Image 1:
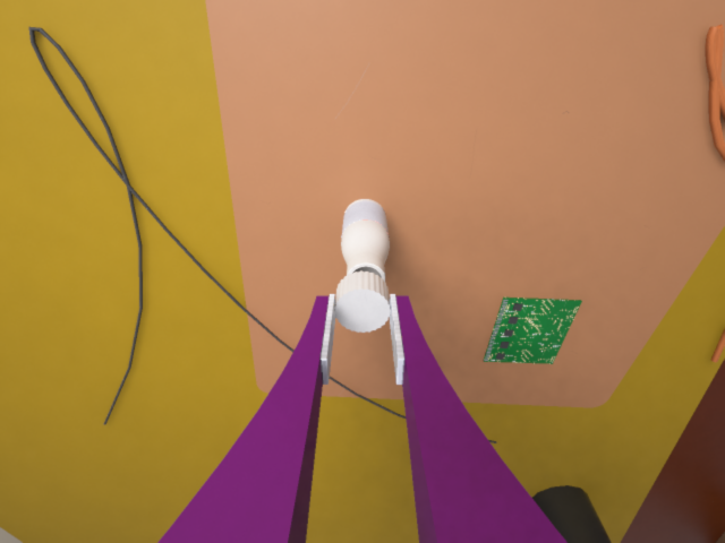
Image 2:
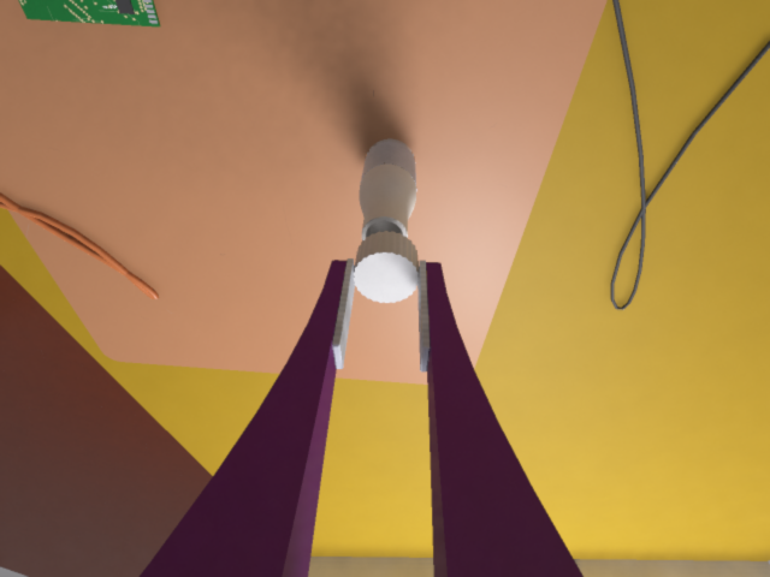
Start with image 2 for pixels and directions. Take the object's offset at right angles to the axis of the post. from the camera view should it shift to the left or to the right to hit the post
to the left
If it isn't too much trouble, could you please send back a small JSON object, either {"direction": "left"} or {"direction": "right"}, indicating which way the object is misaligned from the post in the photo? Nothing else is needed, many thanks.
{"direction": "right"}
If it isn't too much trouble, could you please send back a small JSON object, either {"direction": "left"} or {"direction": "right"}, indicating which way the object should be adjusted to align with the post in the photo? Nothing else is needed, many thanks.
{"direction": "left"}
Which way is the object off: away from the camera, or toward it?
away
